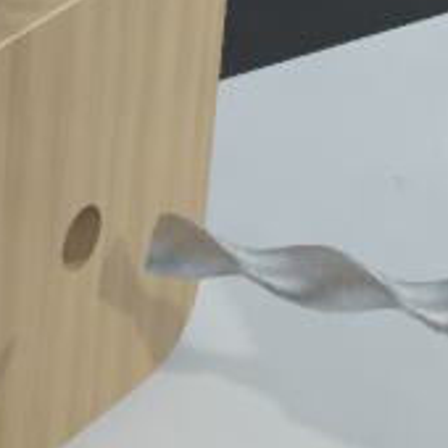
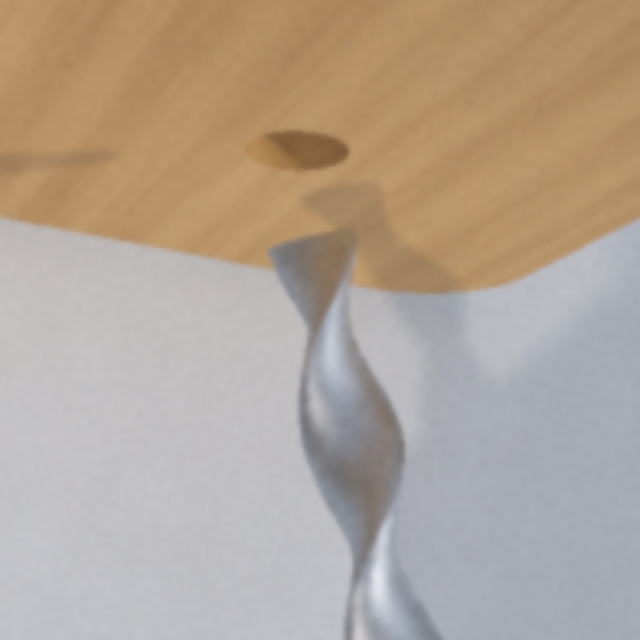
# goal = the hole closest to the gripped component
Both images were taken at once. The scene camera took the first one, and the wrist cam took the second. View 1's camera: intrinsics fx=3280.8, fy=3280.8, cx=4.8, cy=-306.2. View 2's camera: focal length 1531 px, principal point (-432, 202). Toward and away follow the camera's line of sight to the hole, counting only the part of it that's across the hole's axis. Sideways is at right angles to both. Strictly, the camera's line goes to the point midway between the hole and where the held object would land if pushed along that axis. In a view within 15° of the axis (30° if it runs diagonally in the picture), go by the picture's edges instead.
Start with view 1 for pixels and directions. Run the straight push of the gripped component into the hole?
No. Swing the gripped component's back end 9° down in the image and 8° toward the camera, pivoting on its leading end. Move the gripped component 2.4 mm down in the image and 1.1 mm away from the camera. Then guide it straight in.
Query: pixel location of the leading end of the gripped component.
(154, 242)
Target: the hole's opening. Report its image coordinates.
(81, 238)
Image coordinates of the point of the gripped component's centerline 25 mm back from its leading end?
(385, 292)
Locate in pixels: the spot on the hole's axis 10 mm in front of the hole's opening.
(162, 270)
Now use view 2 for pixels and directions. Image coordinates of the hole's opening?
(296, 151)
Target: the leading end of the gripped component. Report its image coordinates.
(311, 242)
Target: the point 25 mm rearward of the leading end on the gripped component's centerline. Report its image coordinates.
(380, 577)
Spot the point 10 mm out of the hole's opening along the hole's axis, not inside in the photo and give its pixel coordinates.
(290, 269)
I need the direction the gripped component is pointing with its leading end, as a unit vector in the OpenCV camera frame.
[0.00, -0.92, 0.39]
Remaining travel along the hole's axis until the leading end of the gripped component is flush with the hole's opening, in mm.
8.6 mm
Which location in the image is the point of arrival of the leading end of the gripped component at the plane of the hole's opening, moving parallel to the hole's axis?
(316, 139)
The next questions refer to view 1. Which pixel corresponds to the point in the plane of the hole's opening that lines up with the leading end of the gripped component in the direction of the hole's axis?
(85, 215)
